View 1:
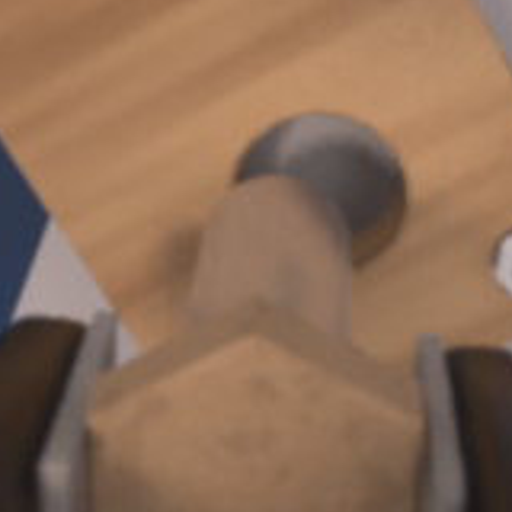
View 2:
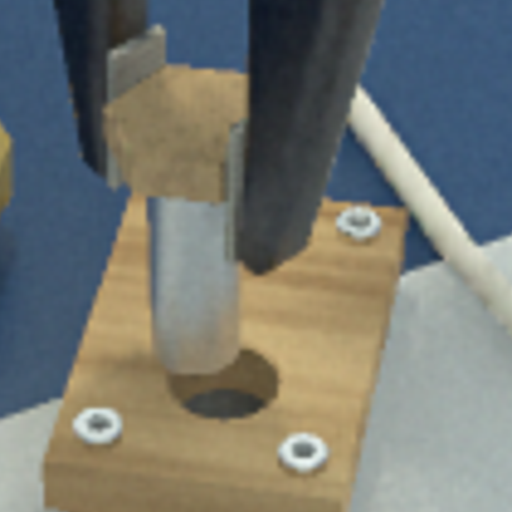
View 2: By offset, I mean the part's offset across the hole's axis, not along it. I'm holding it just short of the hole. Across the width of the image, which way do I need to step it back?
To the right.
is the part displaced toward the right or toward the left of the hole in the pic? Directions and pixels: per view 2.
toward the left
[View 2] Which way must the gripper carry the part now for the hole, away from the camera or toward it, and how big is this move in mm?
Toward the camera, 0.8 mm.
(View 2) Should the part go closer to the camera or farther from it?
Closer
